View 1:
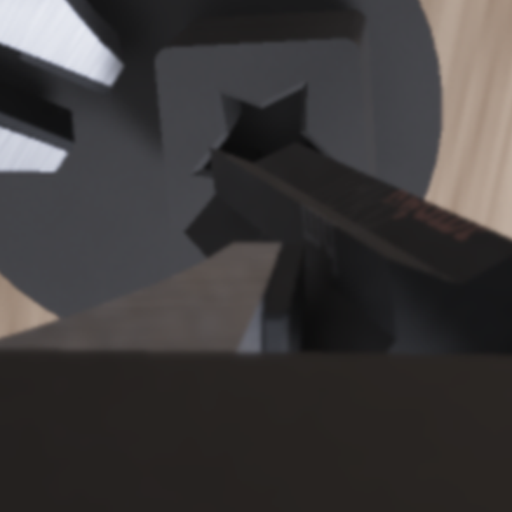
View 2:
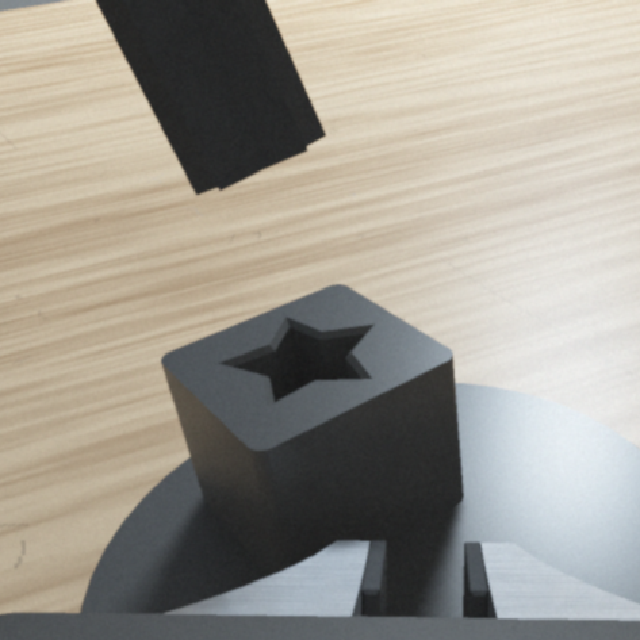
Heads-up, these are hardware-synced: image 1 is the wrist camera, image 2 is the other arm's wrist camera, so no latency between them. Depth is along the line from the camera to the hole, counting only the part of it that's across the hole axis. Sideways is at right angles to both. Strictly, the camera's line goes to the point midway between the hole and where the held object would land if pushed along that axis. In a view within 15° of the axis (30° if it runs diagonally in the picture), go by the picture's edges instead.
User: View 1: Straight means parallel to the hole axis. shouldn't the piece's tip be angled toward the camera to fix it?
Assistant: yes
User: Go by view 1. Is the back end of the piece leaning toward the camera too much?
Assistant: Yes
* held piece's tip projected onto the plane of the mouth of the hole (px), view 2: [298, 350]
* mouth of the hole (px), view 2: [304, 356]
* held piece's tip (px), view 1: [253, 204]
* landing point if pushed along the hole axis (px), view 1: [277, 147]
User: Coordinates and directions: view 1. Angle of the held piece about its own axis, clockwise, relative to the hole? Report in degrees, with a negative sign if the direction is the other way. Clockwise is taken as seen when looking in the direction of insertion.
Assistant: +4
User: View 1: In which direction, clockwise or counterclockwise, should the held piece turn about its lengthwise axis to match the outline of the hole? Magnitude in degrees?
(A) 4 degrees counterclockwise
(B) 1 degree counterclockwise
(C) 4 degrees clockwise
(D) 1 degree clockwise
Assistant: A
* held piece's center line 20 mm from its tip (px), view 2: [193, 23]
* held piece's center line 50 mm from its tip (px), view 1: [350, 274]
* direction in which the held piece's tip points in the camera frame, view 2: [0.39, 0.84, 0.37]
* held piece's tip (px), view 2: [262, 167]
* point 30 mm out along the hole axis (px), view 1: [239, 201]
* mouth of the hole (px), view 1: [264, 146]
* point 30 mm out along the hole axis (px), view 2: [268, 174]
